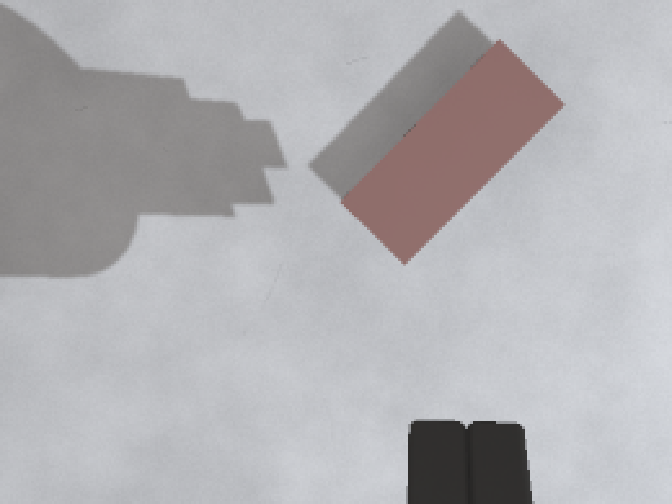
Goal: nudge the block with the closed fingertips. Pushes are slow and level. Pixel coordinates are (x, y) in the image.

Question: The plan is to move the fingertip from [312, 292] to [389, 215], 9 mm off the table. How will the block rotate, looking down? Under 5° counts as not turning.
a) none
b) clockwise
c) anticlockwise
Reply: a
